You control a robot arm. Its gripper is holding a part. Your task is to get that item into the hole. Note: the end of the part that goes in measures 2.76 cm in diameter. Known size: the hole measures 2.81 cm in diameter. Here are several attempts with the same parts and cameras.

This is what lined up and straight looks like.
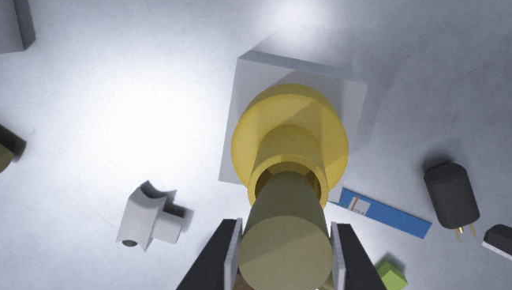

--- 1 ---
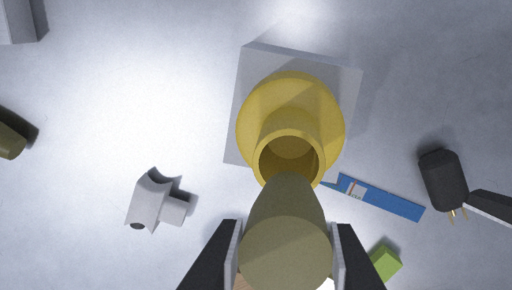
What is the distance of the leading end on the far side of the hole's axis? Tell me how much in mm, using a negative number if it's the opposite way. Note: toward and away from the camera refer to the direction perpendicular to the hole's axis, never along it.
5.8
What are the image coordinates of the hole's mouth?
[288, 164]
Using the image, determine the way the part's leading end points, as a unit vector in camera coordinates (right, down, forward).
[0.00, -0.26, 0.97]

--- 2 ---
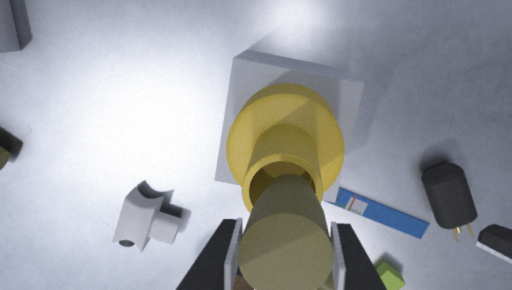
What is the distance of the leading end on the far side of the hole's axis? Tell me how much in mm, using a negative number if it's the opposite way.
1.6
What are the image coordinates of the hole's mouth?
[282, 192]
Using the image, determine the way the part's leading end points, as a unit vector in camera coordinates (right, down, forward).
[0.02, -0.22, 0.98]

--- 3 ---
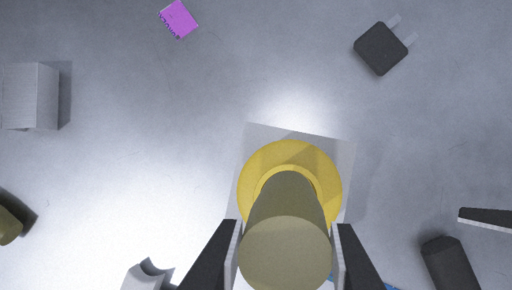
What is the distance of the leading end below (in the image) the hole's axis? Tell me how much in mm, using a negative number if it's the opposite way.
-4.5
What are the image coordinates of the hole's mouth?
[288, 199]
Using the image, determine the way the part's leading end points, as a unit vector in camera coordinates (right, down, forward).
[0.00, -0.26, 0.97]

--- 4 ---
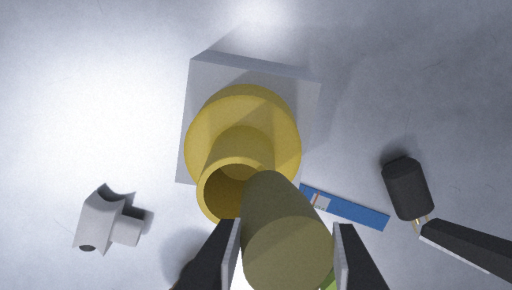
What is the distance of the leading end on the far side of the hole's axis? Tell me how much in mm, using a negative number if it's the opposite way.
-3.4
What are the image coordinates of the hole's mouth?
[236, 194]
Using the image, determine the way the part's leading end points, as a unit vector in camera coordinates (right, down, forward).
[-0.23, -0.27, 0.94]

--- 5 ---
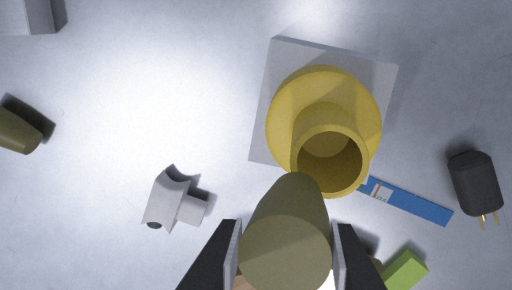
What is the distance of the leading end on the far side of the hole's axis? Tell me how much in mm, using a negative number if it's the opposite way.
10.6
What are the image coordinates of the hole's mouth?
[329, 162]
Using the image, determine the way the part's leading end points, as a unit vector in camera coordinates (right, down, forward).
[0.09, -0.25, 0.96]

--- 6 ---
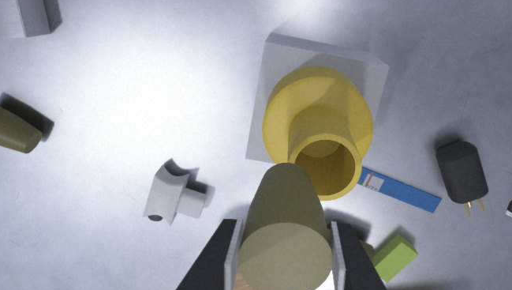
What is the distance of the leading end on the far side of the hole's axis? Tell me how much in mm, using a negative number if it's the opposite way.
-1.9
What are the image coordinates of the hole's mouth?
[324, 168]
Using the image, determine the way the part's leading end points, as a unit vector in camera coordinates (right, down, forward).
[-0.01, -0.37, 0.93]

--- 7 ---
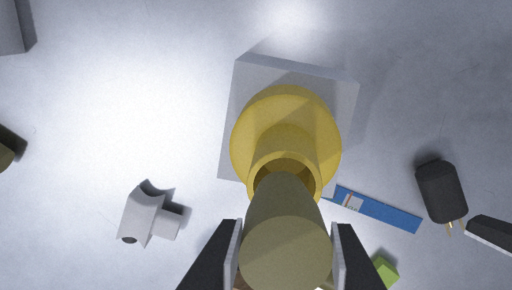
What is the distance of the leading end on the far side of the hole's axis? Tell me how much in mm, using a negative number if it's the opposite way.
-2.0
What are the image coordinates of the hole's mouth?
[284, 187]
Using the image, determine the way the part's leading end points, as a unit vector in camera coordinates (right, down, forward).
[-0.07, -0.26, 0.96]
